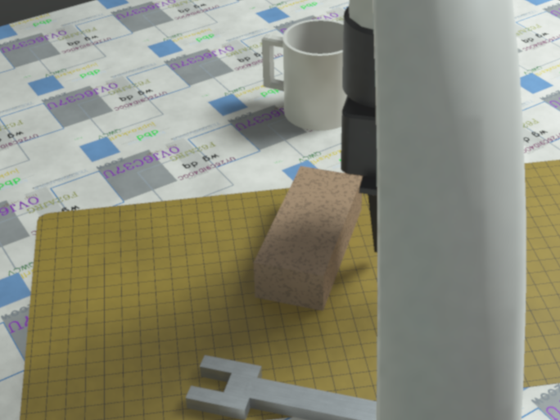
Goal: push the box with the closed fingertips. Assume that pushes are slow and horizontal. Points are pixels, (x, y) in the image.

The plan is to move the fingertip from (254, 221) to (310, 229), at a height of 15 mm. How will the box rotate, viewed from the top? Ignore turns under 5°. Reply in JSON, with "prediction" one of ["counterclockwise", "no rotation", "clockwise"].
{"prediction": "clockwise"}
